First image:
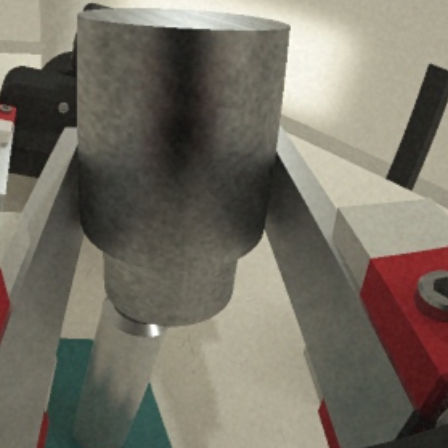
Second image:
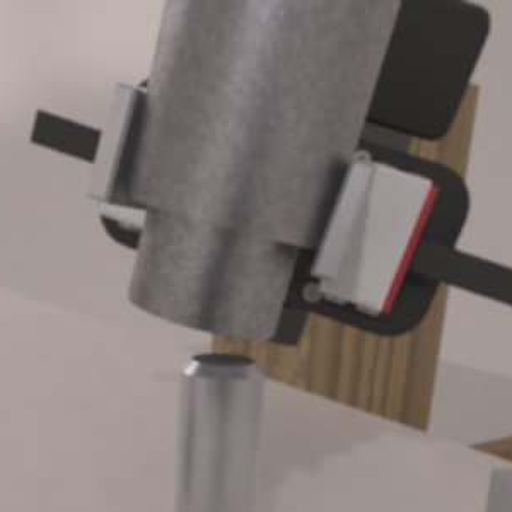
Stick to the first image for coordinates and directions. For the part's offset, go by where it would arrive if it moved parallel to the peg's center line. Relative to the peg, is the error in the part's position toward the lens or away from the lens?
Away from the lens
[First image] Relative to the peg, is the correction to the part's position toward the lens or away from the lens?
Toward the lens
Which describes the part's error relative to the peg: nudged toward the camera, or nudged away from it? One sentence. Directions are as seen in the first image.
It's nudged away from the camera.
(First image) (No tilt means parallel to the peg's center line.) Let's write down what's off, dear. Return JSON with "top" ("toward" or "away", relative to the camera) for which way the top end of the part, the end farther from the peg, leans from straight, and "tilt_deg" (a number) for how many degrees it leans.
{"top": "toward", "tilt_deg": 3}
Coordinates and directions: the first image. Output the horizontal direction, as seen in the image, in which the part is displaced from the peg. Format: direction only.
right
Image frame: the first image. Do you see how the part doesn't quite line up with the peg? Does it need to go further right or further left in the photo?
It needs to go further left.
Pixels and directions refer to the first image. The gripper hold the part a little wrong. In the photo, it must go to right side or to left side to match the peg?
Left side
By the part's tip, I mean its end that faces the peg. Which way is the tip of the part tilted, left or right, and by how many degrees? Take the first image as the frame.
Right, 12 degrees
